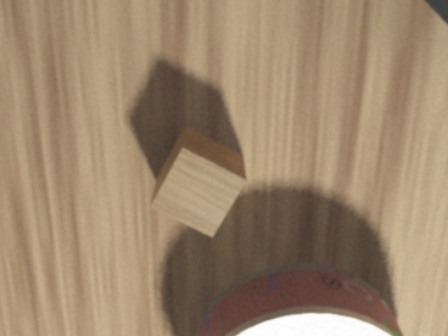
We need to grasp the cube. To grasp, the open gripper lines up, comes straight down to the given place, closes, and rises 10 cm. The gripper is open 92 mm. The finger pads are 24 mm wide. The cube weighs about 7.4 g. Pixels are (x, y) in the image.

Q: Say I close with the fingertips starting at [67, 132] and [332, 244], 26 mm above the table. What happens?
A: The fingers miss it, and close on air.
